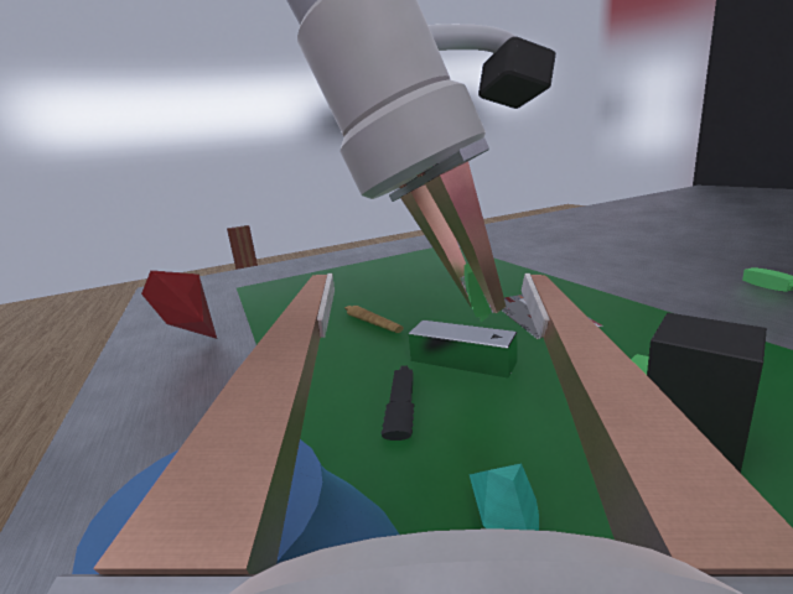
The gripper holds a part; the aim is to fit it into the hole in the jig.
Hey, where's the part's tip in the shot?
[482, 318]

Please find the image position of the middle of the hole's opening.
[495, 336]

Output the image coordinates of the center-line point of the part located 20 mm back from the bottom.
[478, 294]

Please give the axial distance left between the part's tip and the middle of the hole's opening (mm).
9.9

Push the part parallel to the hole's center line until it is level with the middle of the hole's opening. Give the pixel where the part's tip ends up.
[483, 331]

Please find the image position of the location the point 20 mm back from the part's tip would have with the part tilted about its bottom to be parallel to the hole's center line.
[481, 289]

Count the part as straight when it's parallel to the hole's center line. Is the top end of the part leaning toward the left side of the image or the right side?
Left side

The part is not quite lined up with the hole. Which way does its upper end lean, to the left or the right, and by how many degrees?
To the left, 6°

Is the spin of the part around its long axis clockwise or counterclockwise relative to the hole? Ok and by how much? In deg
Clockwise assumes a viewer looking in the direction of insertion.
Hard to tell from this view: somewhere between 3 deg clockwise and 47 deg counterclockwise. I'd look again from closer, or from another side.

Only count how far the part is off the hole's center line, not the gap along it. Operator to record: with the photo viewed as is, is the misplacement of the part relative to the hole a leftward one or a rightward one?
Leftward

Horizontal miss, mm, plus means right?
-8.0 mm

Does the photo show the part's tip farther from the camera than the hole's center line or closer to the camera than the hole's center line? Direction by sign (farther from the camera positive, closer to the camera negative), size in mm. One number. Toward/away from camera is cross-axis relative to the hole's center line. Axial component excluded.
7.2

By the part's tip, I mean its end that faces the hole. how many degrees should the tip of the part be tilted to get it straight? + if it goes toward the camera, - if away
+19°
